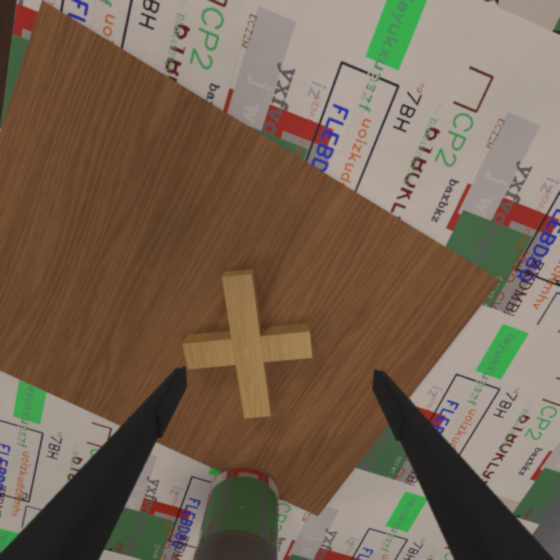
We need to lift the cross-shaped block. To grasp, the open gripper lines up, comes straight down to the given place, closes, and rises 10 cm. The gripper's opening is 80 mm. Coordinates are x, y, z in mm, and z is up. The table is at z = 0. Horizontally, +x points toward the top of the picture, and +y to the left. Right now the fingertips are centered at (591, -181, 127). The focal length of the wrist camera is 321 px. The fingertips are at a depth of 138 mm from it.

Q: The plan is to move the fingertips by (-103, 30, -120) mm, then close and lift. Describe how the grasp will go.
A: It's held firmly, and lifts cleanly.

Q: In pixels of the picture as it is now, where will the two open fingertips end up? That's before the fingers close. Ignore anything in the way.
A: (200, 406) and (291, 407)

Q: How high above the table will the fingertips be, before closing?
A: 7 mm

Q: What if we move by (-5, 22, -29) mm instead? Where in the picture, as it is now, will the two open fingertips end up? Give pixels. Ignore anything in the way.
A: (161, 354) and (314, 356)

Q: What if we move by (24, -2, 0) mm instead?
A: (186, 323) and (381, 326)
